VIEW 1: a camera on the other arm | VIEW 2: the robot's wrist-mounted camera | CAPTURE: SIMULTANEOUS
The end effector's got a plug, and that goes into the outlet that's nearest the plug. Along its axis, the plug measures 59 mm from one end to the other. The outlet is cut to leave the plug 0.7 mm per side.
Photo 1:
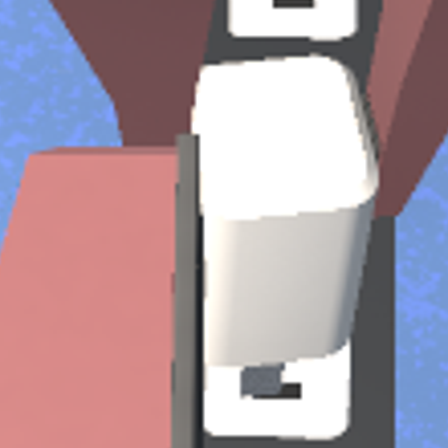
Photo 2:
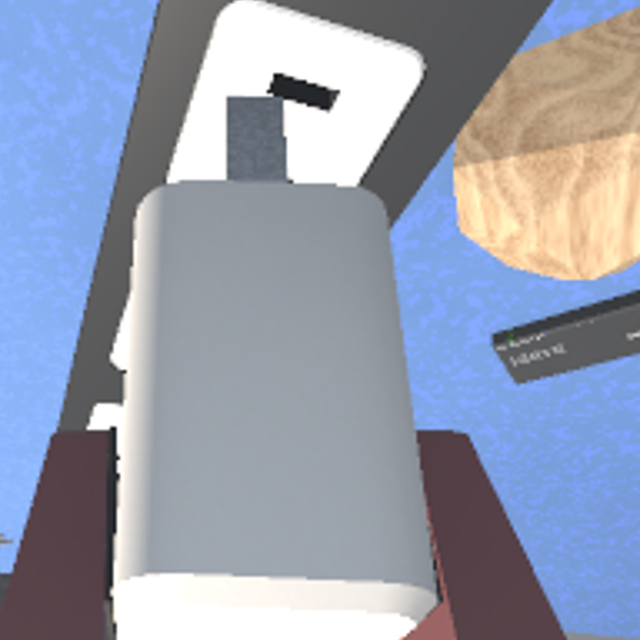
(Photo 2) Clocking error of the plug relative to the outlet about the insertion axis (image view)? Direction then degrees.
CCW 12 deg
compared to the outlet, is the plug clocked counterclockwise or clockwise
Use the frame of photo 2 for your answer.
counterclockwise
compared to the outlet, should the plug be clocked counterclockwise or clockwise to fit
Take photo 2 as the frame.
clockwise
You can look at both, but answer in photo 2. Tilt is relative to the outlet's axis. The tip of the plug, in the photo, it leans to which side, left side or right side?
left
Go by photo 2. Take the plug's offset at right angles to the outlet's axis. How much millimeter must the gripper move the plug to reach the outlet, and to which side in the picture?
4.0 mm to the right
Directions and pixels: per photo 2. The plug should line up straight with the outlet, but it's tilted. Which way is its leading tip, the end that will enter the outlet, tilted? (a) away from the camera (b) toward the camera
b
